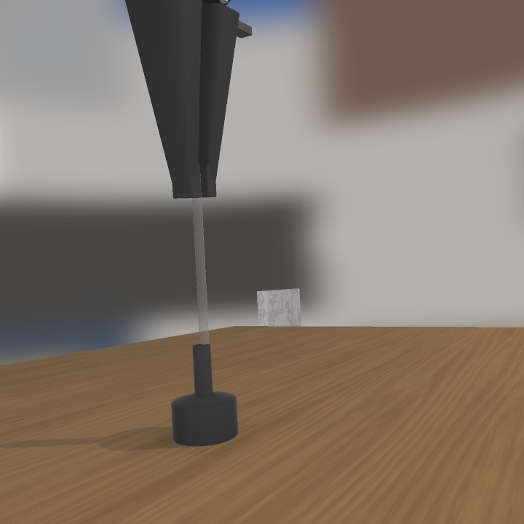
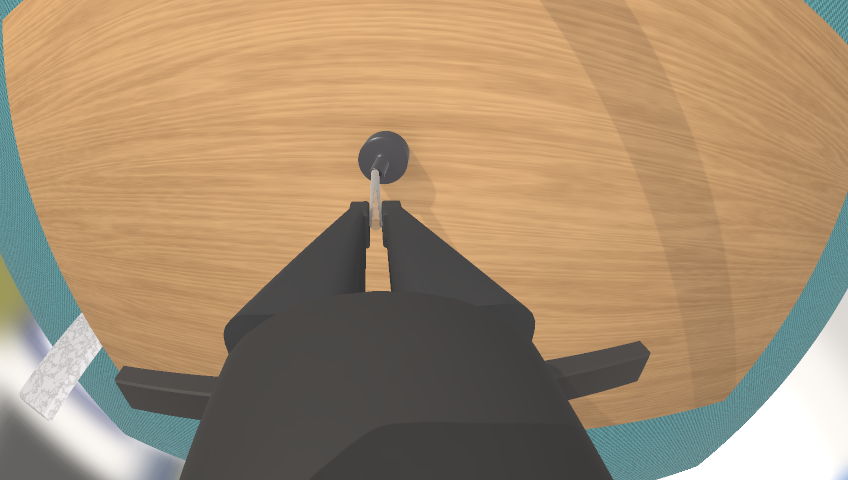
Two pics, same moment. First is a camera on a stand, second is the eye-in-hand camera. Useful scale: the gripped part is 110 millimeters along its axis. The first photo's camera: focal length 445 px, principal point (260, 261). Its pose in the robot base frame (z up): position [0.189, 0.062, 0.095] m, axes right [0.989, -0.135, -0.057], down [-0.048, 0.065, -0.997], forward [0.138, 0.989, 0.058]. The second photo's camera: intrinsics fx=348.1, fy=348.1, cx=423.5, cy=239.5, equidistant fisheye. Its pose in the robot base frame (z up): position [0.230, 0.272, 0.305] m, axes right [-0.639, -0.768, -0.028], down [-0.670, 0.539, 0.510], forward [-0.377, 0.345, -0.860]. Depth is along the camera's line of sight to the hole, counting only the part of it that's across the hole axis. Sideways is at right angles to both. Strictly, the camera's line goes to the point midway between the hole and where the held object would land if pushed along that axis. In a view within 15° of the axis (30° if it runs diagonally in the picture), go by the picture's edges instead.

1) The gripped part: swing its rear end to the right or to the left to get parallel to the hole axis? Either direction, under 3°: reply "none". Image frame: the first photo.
none
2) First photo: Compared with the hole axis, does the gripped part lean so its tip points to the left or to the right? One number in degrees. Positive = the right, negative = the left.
0
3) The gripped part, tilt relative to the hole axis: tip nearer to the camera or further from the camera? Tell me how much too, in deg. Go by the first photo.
Further, 12°
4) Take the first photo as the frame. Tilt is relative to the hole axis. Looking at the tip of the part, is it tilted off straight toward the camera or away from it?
Away
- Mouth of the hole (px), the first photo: (201, 344)
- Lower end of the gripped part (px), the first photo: (204, 343)
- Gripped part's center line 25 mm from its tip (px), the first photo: (202, 306)
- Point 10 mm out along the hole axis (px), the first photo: (200, 329)
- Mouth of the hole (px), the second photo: (376, 175)
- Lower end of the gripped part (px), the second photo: (375, 173)
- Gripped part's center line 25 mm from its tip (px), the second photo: (375, 180)
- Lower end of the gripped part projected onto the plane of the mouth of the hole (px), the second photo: (375, 172)
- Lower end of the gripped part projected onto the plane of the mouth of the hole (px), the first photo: (204, 344)
